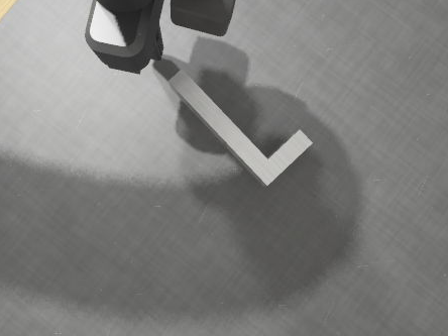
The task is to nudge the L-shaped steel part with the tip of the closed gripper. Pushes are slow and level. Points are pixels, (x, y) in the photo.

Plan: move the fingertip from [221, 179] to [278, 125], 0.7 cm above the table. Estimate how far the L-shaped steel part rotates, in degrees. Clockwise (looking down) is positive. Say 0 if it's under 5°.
-41
